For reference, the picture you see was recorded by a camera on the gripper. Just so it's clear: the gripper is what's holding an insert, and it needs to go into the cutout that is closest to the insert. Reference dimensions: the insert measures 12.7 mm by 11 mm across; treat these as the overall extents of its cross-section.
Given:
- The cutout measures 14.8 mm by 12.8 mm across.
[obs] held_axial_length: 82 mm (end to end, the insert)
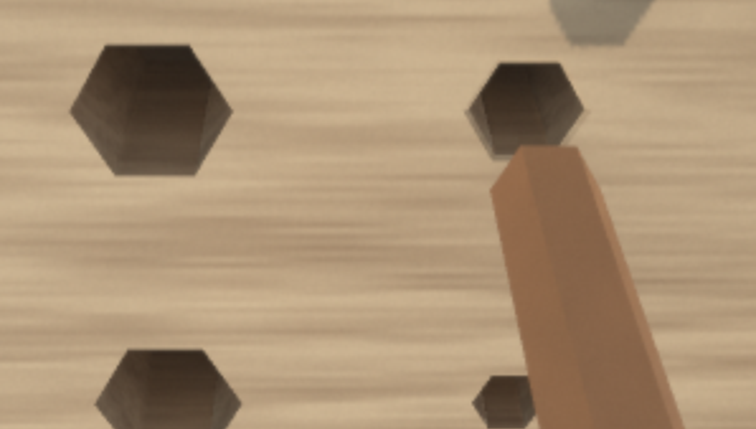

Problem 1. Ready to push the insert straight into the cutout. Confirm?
Yes. It's lined up and straight, so push it straight in.
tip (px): [545, 190]
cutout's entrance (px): [527, 111]
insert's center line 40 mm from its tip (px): [599, 381]
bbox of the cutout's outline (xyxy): [472, 63, 582, 157]
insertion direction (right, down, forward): [-0.01, -0.47, 0.88]
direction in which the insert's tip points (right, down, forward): [-0.01, -0.47, 0.88]
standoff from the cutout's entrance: 21.7 mm
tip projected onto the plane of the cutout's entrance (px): [523, 115]
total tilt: 0°
